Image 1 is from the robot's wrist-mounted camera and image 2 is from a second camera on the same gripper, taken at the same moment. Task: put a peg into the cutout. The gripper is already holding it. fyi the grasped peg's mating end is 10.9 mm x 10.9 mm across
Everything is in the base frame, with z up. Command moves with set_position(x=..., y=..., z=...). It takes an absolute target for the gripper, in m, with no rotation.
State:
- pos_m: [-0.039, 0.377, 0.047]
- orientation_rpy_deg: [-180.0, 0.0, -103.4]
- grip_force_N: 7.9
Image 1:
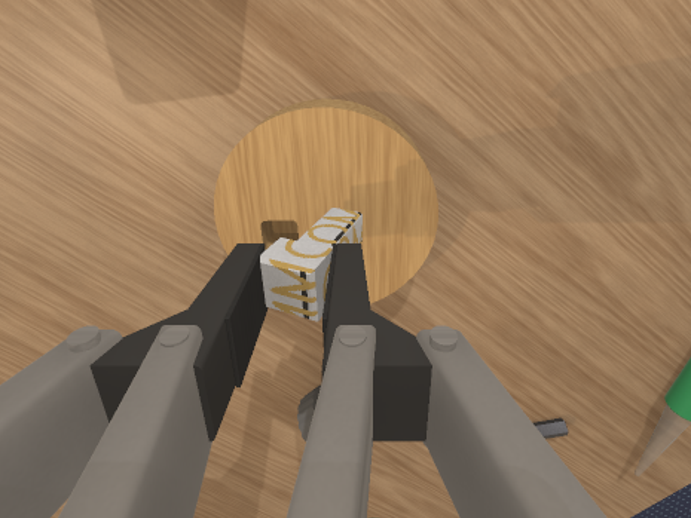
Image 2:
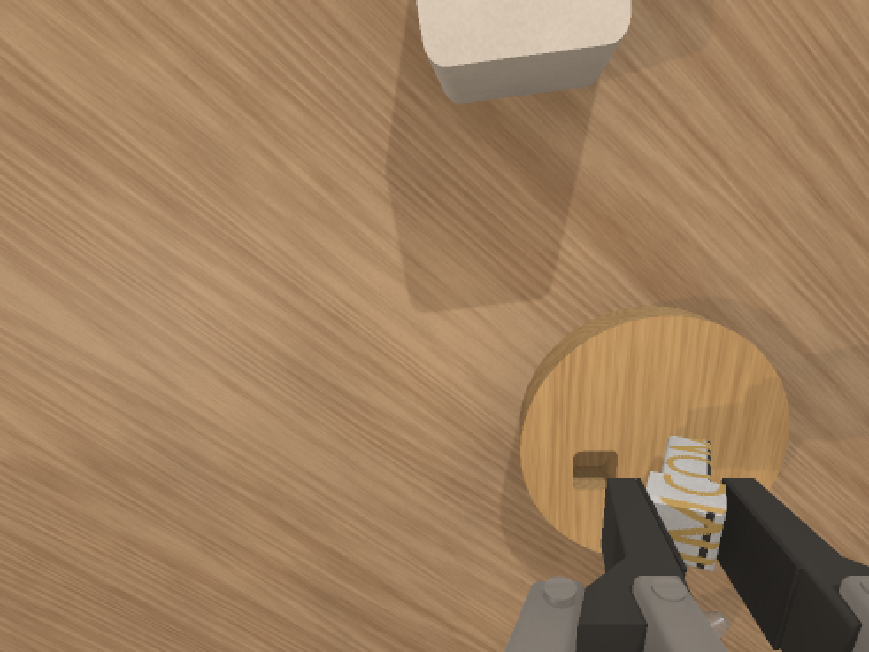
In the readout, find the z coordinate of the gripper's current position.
0.047 m

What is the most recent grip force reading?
7.9 N

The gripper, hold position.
set_position(x=-0.039, y=0.377, z=0.047)

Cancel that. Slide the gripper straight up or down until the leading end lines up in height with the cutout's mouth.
set_position(x=-0.039, y=0.377, z=0.041)
